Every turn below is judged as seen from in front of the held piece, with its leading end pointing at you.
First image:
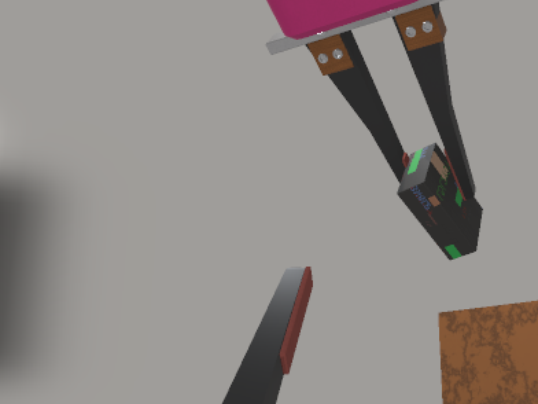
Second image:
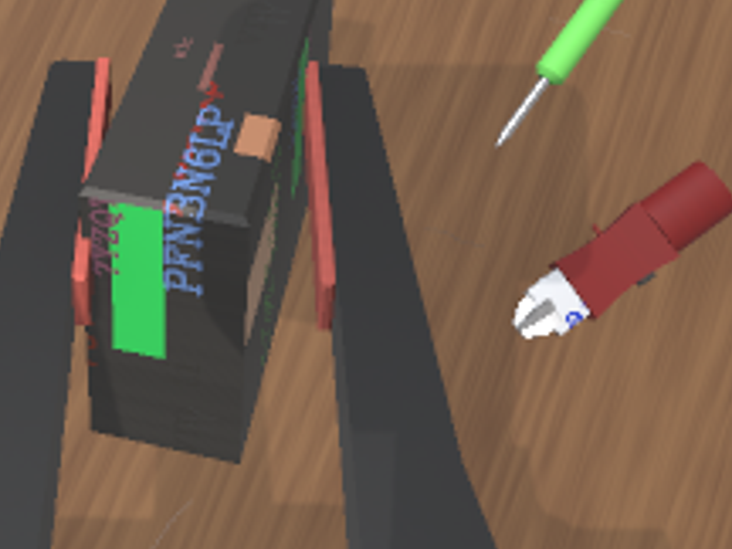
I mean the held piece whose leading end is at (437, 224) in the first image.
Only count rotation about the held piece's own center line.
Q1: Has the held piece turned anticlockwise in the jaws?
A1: Yes
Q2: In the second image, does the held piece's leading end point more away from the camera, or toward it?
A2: Away
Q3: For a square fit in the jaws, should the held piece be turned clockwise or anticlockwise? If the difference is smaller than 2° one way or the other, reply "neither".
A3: Clockwise
